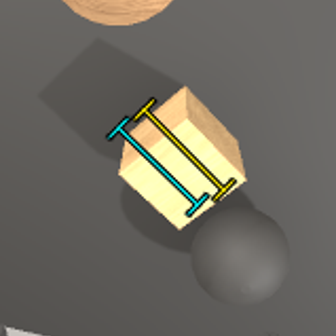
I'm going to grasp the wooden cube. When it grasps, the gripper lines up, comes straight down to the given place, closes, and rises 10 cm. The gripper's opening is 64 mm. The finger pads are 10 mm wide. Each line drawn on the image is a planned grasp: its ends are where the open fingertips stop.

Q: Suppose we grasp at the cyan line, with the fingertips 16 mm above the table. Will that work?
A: Yes.
